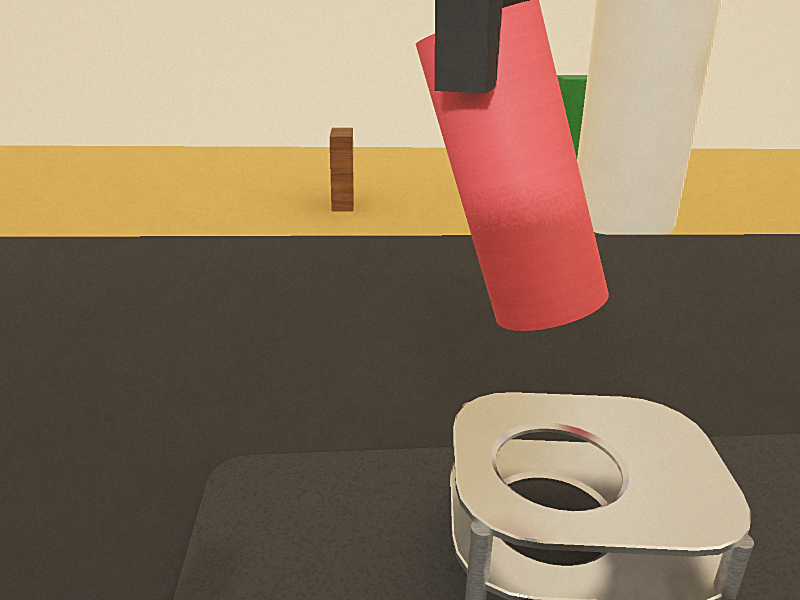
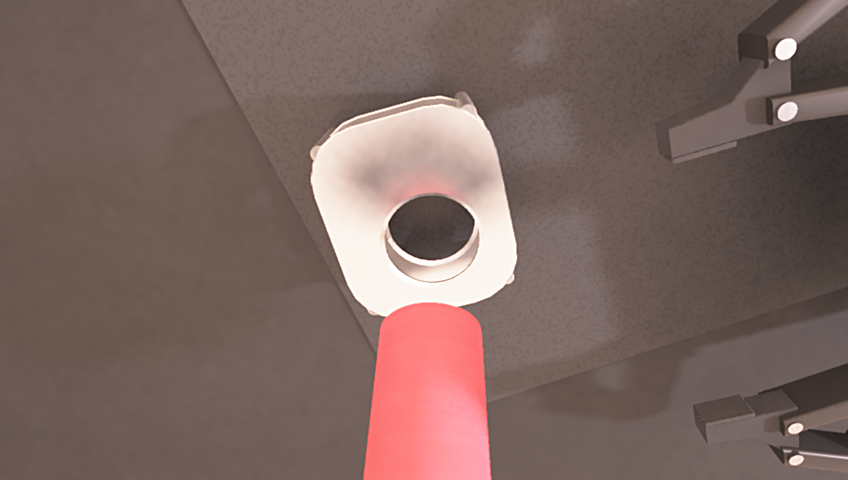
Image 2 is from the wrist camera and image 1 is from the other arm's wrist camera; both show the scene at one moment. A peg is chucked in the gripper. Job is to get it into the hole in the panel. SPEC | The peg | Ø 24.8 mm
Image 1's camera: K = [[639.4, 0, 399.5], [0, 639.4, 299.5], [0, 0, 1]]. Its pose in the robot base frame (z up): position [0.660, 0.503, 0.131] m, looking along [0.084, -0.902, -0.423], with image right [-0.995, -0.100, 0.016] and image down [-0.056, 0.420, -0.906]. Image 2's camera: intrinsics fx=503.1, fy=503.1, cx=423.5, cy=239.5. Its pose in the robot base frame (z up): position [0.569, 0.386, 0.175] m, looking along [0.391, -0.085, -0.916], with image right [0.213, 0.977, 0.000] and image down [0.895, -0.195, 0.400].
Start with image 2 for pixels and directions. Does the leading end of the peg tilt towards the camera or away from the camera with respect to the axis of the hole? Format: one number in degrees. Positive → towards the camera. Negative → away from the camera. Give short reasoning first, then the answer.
Leading end at [430, 333]
30 mm back along its center line: [427, 455]
If it were straight, that would be at [432, 423]
The difference has a component of 39.8 px away from the camera
At about 3.84 px/mm, that's 39.8 / 3.84 = 10.4 mm
Its back end leans asin(10.4 / 30) = 20° that way, so its leading end points towards the camera
So: 20
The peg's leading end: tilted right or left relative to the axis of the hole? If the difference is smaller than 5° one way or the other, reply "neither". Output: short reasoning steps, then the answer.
Leading end at [430, 333]
30 mm back along its center line: [427, 455]
If it were straight, that would be at [432, 423]
The difference has a component of 6.3 px left
At about 5.07 px/mm, that's 6.3 / 5.07 = 1.2 mm
Its back end leans asin(1.2 / 30) = 2° that way, so its leading end points right
So: neither
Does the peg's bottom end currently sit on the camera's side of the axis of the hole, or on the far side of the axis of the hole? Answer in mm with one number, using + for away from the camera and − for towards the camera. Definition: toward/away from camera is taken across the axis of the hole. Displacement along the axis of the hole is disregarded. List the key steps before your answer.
Image 2: leading end at [430, 333], hole at [432, 242]
Image 1: leading end at [550, 306], hole at [558, 462]
Let g be the gap along the axis, d the offset away from image 2's camera, and s the offset to the right in image 2
s ≈ -1.1 mm
In image 2 it looks 22.5 mm out along the axis: 0.4 g + 0.91 d + 0.01 s = 22.5
In image 1 it looks 32.8 mm out along the axis: 0.79 g - 0.02 d - 0.61 s = 32.8
Solving: g = 40.8 mm, d = 6.8 mm
So: 6.8
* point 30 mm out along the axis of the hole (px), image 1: [574, 355]
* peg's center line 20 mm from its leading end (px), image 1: [528, 220]
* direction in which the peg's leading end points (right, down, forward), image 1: [0.31, 0.91, 0.28]
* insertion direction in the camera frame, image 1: [-0.02, 0.91, 0.42]
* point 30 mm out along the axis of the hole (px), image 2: [433, 288]
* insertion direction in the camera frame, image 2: [0.00, -0.40, 0.92]
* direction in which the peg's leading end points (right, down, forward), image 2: [0.03, -0.69, 0.72]
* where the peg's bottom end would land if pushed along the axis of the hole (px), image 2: [429, 260]
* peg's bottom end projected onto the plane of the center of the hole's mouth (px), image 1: [531, 454]
